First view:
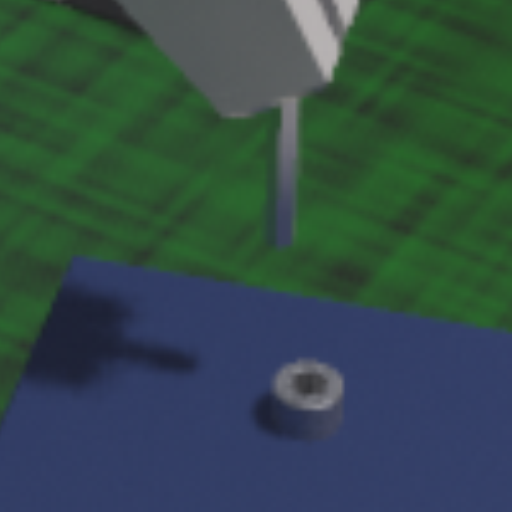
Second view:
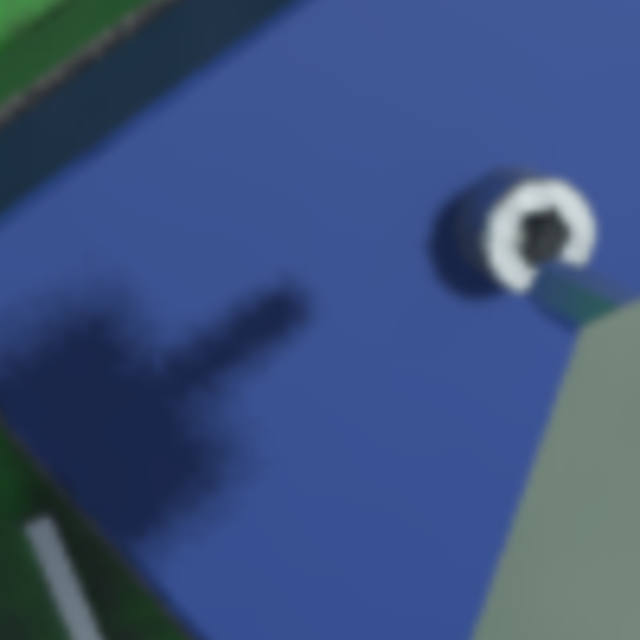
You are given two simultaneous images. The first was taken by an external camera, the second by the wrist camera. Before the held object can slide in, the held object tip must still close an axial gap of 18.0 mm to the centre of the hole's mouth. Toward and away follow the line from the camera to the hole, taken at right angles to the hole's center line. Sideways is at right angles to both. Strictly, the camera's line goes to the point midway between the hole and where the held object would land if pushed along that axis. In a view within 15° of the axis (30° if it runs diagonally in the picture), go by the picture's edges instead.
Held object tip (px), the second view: (552, 286)
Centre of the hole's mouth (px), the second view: (542, 238)
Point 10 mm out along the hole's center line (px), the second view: (601, 266)
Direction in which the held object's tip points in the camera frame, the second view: [-0.50, -0.21, 0.84]
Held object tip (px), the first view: (279, 239)
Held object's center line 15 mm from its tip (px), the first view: (283, 142)
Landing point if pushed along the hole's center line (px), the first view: (275, 349)
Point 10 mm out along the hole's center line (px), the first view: (311, 322)
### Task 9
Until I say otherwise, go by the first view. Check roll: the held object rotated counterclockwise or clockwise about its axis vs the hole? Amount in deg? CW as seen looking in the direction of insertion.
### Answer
Can't tell exactly from this view: probably between 6 degrees clockwise and 25 degrees counterclockwise. I'd look again from closer, or from another side.
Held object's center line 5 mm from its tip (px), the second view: (585, 303)
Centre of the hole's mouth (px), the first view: (308, 382)
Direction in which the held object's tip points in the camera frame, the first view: [-0.08, 0.73, 0.68]
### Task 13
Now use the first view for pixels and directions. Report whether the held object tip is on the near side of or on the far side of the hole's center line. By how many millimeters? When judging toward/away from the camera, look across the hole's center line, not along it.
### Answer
Far side, 6 mm
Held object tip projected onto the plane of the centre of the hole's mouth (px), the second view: (448, 231)
